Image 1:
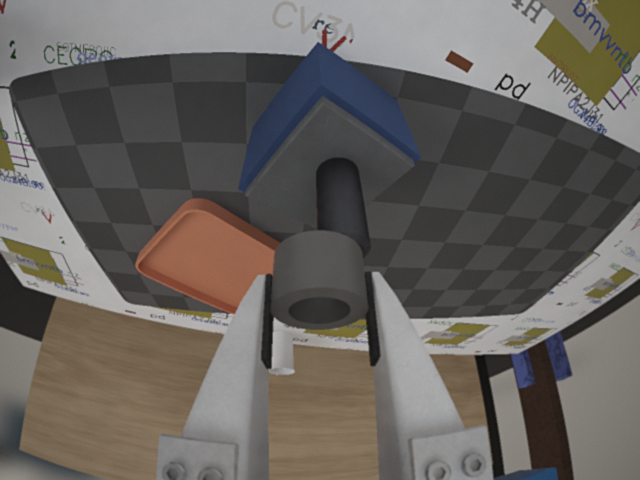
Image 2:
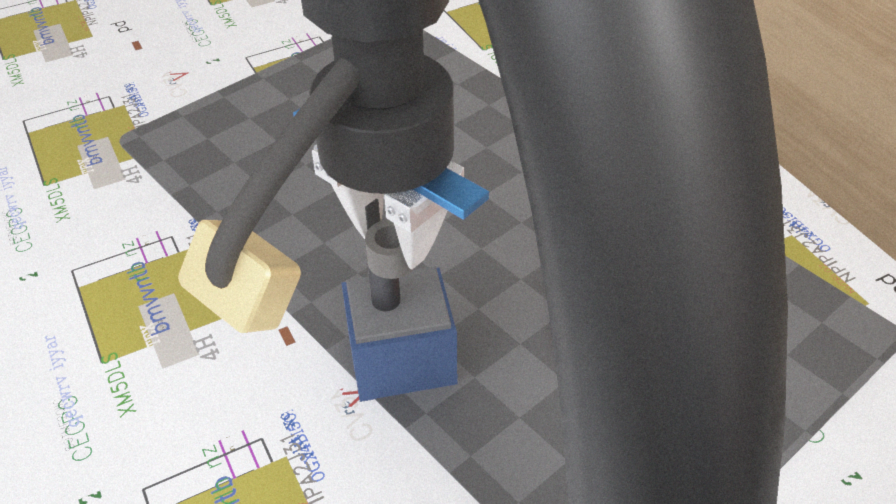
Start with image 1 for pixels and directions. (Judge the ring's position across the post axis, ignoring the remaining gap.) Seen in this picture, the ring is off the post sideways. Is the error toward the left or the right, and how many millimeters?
Toward the left, 9 mm
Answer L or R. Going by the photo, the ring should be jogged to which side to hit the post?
R
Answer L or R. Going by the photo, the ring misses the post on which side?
L
